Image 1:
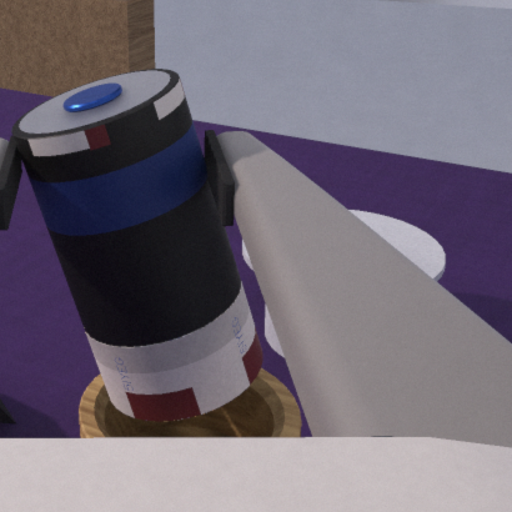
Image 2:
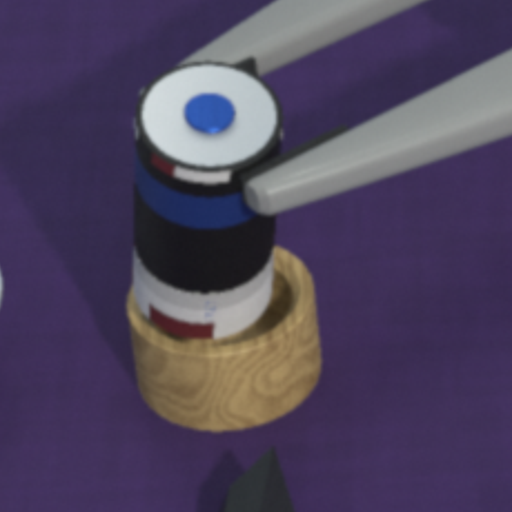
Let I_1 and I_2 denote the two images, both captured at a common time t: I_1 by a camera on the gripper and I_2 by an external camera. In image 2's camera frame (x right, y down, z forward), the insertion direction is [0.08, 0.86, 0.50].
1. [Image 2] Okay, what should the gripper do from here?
Tilt the gripped object's rear end 6.0 deg left and 14.5 deg to the far side, pivoting on its tip. Shift the gripped object 3.9 mm right and 2.4 mm to the far side. Then slide it straight in.
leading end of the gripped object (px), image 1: (184, 371)
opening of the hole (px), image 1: (187, 407)
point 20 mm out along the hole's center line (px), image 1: (187, 322)
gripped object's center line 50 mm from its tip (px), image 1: (111, 153)
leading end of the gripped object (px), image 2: (202, 284)
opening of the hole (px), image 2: (220, 294)
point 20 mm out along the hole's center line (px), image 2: (212, 228)
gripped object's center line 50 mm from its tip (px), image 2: (208, 147)
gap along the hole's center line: 5.7 mm
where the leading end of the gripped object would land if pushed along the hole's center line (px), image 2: (204, 303)
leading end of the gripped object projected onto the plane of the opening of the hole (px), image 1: (184, 394)
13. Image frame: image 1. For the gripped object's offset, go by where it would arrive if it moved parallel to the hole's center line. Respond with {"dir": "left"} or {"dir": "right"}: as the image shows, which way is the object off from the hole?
{"dir": "left"}
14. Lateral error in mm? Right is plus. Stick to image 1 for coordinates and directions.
-0.6 mm
